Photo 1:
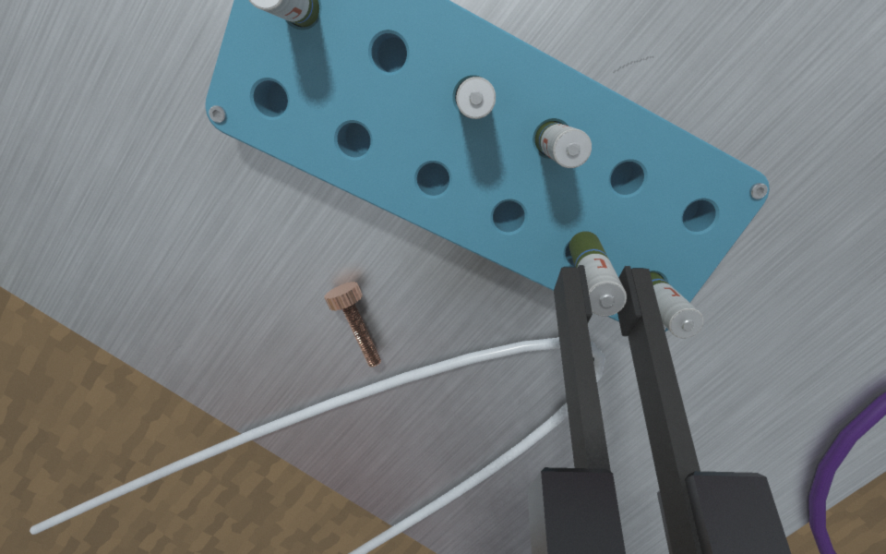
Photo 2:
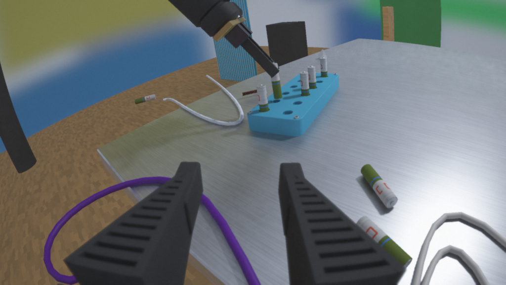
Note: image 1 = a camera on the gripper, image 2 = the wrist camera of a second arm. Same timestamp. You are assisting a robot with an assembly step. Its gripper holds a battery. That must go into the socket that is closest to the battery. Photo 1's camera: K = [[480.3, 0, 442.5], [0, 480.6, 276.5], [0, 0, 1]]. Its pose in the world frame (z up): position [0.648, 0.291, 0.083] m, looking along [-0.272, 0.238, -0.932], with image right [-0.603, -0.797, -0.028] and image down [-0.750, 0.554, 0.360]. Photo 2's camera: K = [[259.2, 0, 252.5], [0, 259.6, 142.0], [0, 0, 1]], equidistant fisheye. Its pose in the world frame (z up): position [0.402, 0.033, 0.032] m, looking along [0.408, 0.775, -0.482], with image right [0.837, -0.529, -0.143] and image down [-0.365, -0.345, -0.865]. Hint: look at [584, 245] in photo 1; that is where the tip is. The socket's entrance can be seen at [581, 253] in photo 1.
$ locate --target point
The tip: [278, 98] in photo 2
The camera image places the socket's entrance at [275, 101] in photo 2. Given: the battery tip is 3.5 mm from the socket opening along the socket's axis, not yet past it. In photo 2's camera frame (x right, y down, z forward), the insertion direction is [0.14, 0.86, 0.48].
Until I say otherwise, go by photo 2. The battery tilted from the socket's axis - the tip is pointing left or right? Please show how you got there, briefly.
Tip at [278, 98]
30 mm back along its center line: [274, 74]
If it were straight, that would be at [275, 75]
The difference has a component of 0.8 px left
At about 0.82 px/mm, that's 0.8 / 0.82 = 1.0 mm
Its back end leans asin(1.0 / 30) = 2° that way, so its tip points right
Answer: right
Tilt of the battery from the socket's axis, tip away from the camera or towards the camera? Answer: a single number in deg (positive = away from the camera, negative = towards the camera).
-6
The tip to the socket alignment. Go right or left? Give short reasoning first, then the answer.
Tip at [278, 98], socket at [275, 101]
Gap along the axis ≈ 3.5 mm
Pushed straight in, it lands at [278, 100]
Its miss has a component of 3.2 px right
Scale that way ≈ 0.79 px/mm
Offset = 3.2 / 0.79 = 4.1 mm
Answer: left
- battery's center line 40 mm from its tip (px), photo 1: [603, 293]
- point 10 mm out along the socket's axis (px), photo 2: [274, 93]
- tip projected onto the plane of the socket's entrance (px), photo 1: [581, 242]
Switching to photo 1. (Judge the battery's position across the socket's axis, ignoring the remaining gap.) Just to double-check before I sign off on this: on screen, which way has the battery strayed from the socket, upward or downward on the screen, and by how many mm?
Upward, 4.1 mm
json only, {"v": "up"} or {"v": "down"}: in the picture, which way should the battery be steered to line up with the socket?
{"v": "down"}
